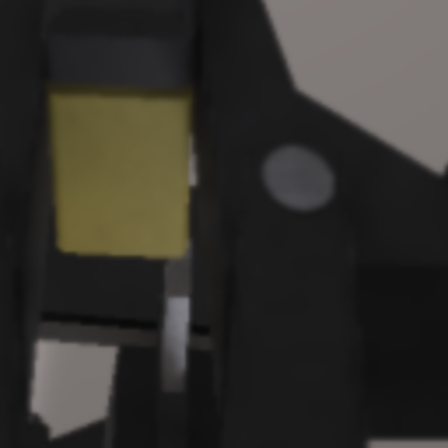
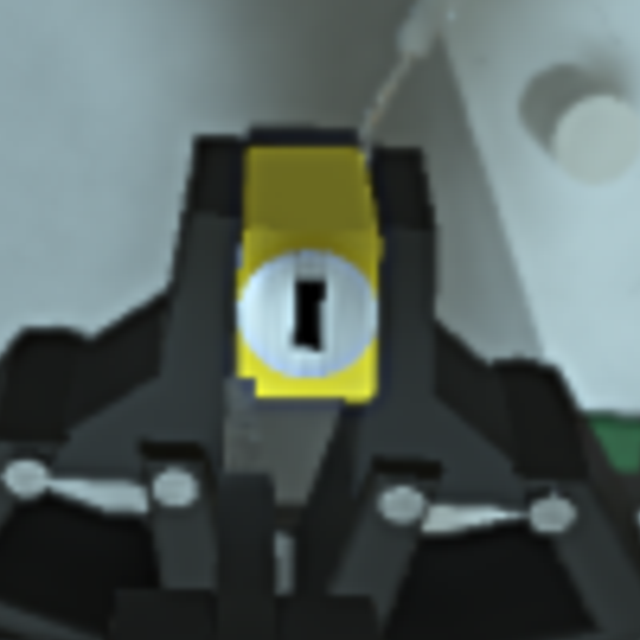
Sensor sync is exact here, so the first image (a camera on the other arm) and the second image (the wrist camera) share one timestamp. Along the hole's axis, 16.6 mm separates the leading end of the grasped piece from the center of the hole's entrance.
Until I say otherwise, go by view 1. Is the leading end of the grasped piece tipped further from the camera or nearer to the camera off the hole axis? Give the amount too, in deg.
further, 2 deg
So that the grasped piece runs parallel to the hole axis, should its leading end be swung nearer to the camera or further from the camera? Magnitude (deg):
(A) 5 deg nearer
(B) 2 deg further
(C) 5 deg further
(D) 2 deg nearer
D
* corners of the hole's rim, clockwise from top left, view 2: (294, 278), (325, 279), (323, 350), (292, 349)
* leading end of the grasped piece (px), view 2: (240, 387)
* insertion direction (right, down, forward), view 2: [0.04, -0.24, 0.97]
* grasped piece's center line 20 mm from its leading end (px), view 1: (173, 350)
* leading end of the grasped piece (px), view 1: (179, 248)
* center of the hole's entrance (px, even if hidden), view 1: (125, 166)
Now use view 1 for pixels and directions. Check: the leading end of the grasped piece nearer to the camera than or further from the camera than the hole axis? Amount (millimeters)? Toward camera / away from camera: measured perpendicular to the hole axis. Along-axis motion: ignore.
further, 1 mm
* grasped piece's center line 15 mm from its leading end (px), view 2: (241, 495)
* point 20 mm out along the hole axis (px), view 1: (127, 275)
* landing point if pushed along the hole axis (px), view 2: (243, 300)
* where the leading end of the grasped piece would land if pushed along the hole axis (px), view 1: (182, 156)
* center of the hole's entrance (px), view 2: (308, 314)
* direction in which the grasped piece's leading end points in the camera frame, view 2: [0.02, -0.28, 0.96]
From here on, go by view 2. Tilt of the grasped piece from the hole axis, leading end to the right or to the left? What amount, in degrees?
left, 1 deg
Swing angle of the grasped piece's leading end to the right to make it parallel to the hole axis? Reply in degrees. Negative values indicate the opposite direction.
+1
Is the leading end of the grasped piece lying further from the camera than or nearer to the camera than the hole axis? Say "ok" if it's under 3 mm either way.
ok
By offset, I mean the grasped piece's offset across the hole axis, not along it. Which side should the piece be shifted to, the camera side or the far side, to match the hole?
The far side, 1 mm.
